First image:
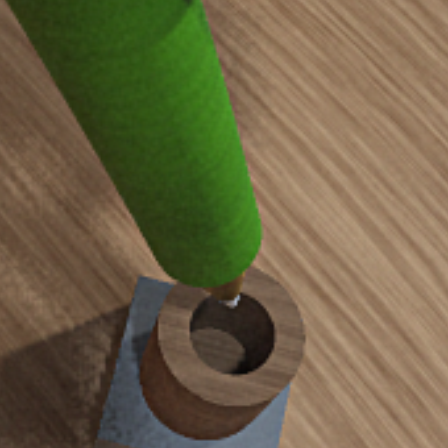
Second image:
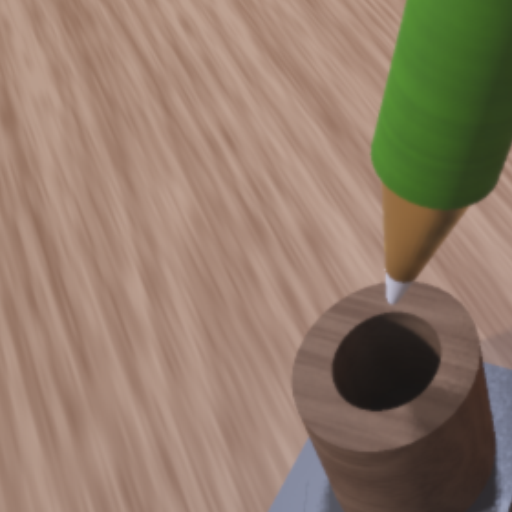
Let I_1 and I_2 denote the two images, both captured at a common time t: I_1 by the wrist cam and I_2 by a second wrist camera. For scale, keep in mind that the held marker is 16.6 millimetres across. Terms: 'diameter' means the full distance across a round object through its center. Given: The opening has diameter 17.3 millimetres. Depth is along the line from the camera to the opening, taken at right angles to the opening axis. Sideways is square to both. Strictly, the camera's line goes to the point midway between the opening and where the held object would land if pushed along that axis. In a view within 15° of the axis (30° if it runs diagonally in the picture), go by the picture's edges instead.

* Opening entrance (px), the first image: [232, 332]
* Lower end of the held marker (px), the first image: [232, 302]
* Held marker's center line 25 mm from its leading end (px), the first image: [212, 250]
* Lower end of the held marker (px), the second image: [393, 299]
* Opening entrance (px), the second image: [387, 359]
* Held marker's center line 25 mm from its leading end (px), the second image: [426, 191]
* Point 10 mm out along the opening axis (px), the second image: [376, 323]
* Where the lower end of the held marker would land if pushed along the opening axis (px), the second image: [409, 359]
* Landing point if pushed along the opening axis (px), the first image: [215, 332]
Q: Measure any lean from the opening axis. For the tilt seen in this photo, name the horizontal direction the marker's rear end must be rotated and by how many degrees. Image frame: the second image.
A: Left, 18°
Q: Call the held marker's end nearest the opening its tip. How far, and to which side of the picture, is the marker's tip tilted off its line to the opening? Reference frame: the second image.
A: 18° to the left
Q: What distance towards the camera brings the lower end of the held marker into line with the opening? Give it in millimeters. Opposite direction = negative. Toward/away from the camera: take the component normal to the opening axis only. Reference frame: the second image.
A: -1.4
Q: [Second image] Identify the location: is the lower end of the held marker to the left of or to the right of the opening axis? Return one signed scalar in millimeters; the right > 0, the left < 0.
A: 3.2
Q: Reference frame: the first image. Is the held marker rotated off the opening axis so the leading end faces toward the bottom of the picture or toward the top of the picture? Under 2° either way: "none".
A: none
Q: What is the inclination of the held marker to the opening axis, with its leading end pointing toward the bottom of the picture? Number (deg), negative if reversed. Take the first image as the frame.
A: -1
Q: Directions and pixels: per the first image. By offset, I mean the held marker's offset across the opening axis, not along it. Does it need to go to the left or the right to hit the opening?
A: right
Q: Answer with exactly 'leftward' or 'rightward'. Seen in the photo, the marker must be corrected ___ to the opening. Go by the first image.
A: rightward
